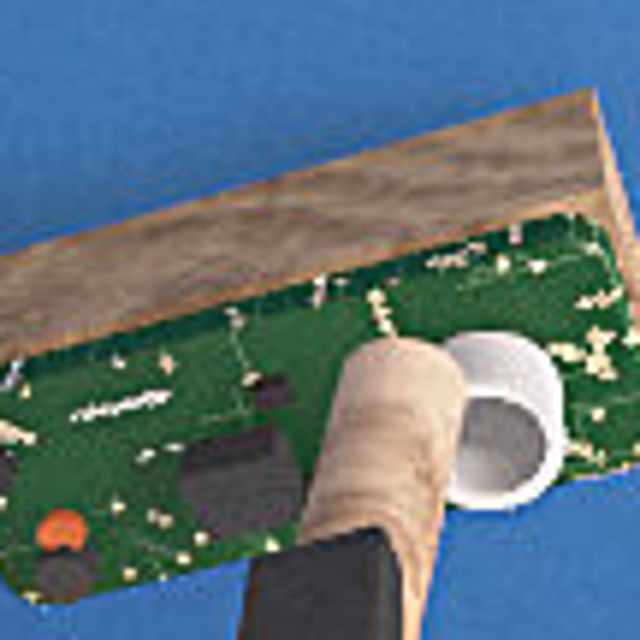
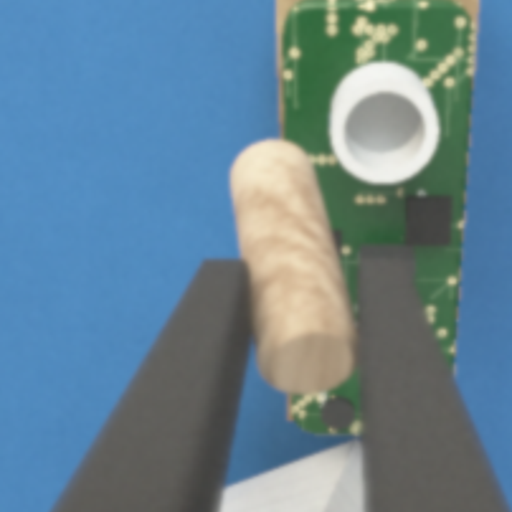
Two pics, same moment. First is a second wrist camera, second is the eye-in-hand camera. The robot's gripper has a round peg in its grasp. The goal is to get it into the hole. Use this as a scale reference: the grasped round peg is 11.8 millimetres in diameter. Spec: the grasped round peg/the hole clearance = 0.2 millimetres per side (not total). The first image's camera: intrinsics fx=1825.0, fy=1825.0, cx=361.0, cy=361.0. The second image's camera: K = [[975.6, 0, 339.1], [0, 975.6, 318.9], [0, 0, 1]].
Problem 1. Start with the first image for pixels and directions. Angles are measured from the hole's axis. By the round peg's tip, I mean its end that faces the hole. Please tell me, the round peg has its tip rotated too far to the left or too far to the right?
Too far to the right.
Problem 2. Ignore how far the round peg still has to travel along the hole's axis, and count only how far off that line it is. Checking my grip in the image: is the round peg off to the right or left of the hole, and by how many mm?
Left, 7.9 mm
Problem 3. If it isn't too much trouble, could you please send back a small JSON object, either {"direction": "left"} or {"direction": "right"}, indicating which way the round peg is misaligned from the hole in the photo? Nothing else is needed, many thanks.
{"direction": "left"}
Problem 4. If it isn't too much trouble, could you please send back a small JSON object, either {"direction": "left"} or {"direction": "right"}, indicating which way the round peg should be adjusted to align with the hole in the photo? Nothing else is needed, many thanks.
{"direction": "right"}
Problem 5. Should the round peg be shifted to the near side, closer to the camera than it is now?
No
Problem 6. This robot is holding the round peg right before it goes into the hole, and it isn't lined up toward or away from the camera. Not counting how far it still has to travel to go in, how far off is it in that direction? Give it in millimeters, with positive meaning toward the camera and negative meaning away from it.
+14.5 mm
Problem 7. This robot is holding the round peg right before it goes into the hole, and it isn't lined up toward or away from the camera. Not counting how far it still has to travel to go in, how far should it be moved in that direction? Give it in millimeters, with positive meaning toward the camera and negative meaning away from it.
-14.5 mm
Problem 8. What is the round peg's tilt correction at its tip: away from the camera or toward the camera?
The tip needs 12° away from the camera.
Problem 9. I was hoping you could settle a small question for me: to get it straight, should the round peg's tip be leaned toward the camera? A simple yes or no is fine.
No
